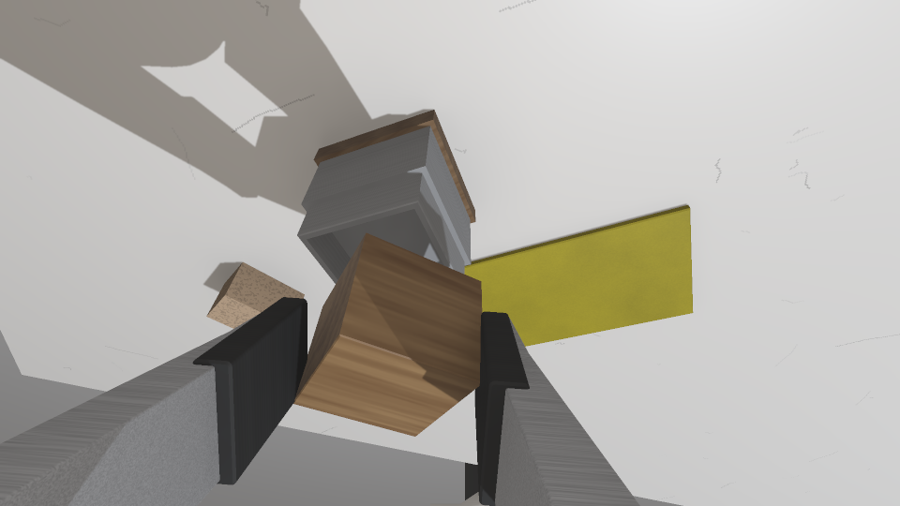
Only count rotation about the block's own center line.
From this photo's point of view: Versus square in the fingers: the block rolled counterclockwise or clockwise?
clockwise
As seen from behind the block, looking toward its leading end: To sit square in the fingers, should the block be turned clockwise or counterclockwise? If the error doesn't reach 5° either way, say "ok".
counterclockwise
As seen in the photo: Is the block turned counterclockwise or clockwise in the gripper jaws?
clockwise
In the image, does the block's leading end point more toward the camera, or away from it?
away
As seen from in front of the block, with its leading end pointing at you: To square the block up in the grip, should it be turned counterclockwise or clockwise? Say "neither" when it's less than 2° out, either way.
clockwise
